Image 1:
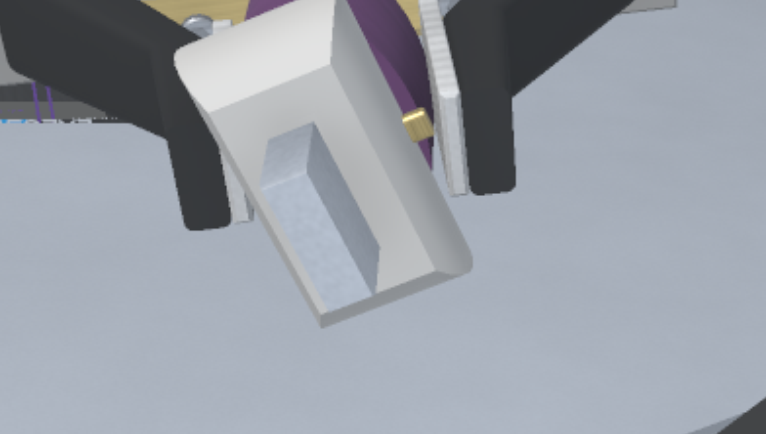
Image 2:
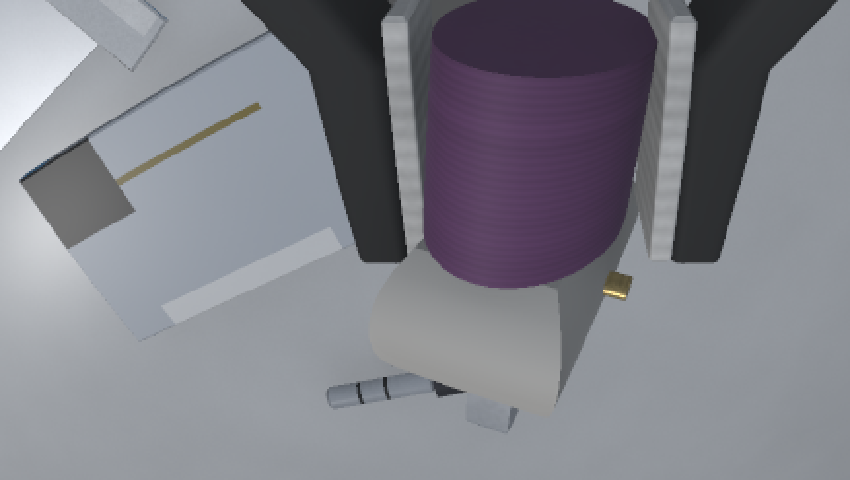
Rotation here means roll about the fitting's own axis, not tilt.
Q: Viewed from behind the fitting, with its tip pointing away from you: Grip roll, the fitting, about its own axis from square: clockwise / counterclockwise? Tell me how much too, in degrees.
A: 18° clockwise

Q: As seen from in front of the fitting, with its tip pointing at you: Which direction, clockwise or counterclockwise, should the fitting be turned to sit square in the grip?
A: Clockwise
